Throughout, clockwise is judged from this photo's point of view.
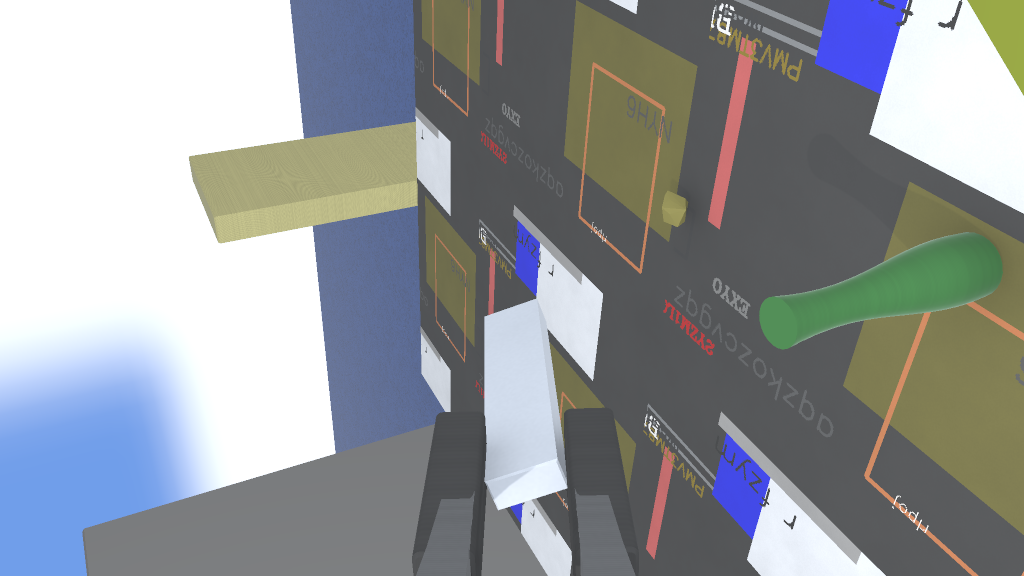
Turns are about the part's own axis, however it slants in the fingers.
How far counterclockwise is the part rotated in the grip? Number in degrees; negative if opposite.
+18.1
